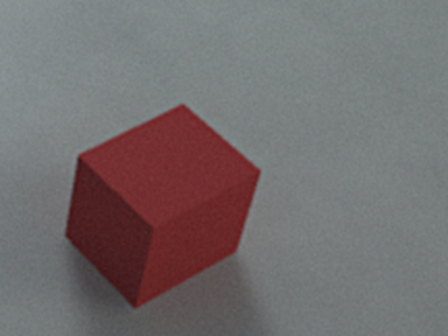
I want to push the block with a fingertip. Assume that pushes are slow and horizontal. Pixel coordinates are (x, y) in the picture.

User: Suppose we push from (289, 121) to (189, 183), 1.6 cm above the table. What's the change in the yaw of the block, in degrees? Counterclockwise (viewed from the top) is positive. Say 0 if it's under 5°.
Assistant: 0
